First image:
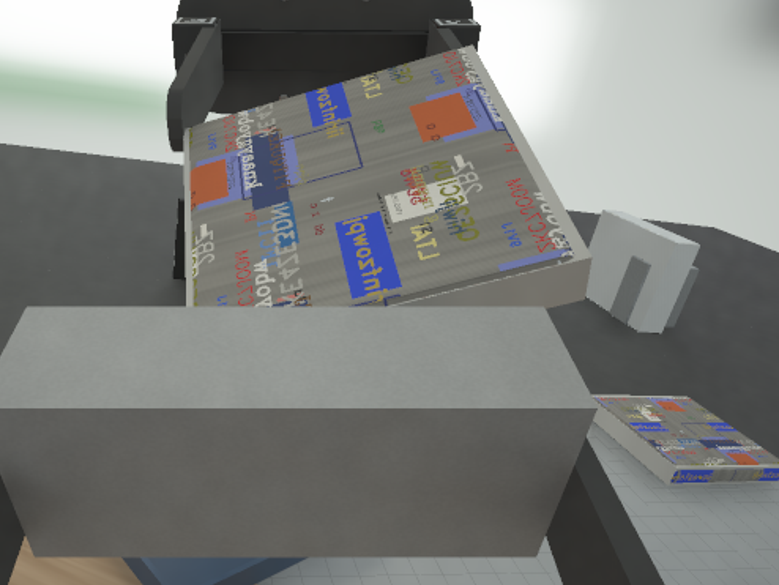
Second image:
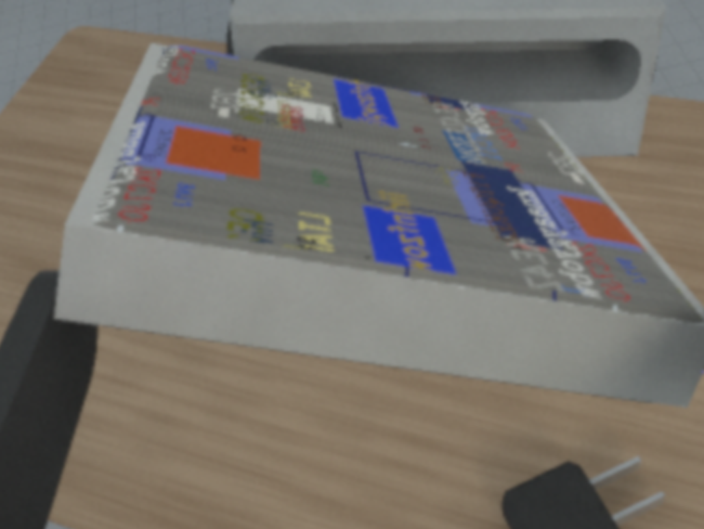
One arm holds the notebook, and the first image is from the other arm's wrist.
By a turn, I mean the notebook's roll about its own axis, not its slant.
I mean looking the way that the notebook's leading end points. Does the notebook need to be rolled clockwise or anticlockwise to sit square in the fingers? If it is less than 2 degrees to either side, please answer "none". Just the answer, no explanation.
Anticlockwise
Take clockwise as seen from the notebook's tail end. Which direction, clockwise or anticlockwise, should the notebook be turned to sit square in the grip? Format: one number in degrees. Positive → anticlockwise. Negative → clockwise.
14
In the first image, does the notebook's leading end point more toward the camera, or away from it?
Toward
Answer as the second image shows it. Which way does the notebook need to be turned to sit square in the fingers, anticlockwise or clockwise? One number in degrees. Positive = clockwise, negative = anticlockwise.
-14
